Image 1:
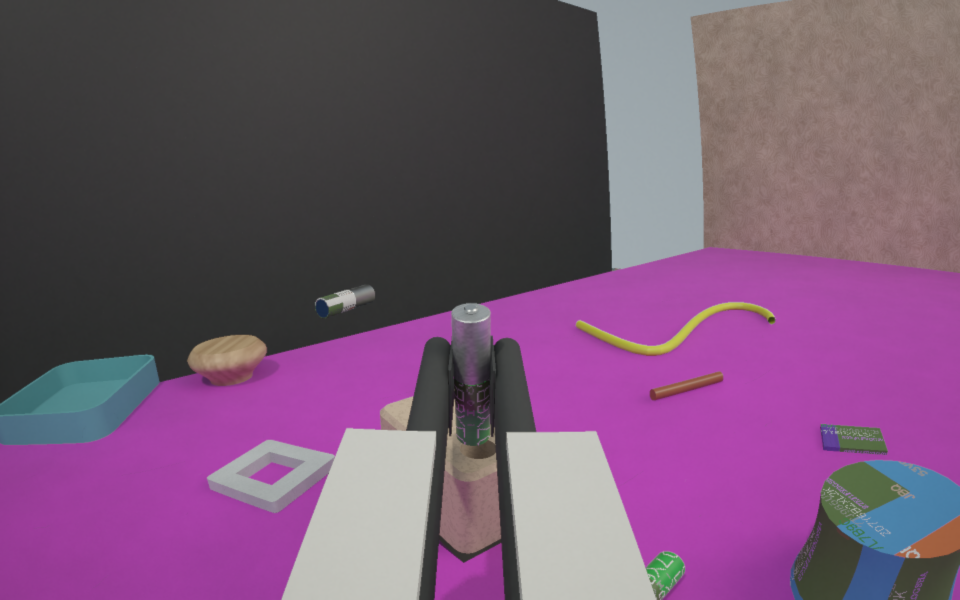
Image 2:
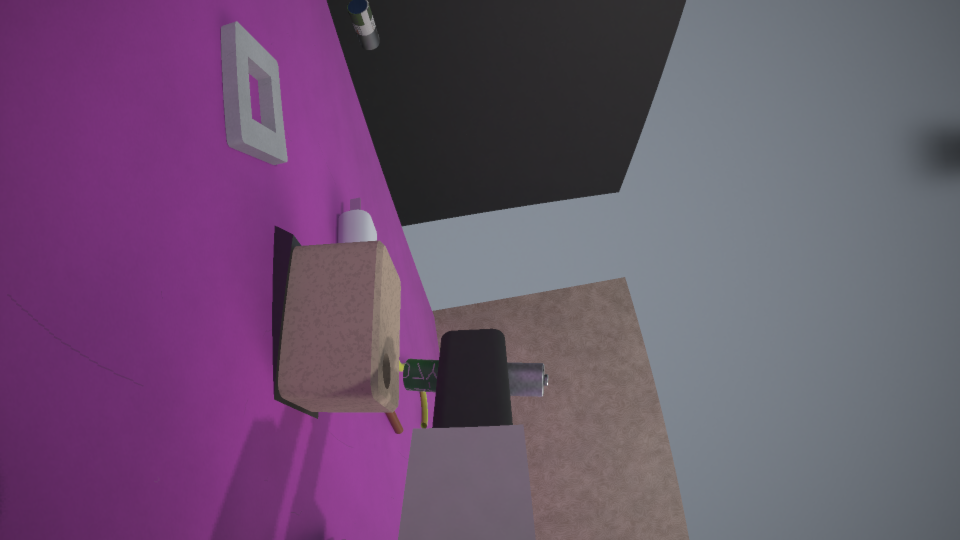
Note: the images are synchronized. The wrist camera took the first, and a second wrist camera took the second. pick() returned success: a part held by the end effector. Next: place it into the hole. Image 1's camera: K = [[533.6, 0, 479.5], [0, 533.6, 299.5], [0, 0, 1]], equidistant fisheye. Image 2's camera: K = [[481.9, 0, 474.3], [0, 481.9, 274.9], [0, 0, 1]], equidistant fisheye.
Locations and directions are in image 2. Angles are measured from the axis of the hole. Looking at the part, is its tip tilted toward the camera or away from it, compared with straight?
away

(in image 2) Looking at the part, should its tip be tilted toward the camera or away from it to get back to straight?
toward

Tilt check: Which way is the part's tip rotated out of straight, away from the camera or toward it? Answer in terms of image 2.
The tip is rotated 8° away from the camera.

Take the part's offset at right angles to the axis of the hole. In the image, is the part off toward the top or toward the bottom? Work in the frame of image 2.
Bottom

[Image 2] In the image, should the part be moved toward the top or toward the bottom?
Top

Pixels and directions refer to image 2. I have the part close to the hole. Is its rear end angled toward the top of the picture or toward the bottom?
Bottom

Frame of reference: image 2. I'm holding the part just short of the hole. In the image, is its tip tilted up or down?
Up

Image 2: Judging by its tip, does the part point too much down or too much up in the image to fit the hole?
up

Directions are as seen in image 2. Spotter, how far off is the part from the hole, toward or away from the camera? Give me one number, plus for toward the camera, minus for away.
+4.6 mm

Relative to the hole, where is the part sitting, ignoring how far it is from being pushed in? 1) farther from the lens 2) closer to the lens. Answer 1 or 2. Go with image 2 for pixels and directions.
2

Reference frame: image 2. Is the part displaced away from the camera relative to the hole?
No
